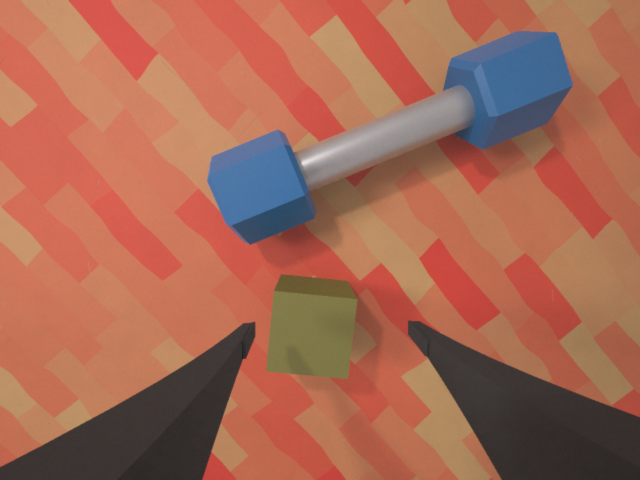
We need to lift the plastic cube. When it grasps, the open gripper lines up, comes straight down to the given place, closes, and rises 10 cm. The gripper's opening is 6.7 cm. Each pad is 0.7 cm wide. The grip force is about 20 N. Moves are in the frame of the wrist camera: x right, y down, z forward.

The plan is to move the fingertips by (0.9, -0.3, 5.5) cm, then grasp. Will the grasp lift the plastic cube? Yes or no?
No

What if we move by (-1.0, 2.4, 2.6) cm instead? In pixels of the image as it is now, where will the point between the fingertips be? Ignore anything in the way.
(310, 360)

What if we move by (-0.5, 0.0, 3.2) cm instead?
(320, 312)

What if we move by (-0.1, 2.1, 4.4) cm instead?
(327, 344)

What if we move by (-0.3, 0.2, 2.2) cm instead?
(325, 319)

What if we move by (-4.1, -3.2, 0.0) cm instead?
(238, 254)

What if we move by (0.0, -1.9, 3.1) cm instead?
(330, 276)

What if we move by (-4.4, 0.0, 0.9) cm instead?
(238, 322)
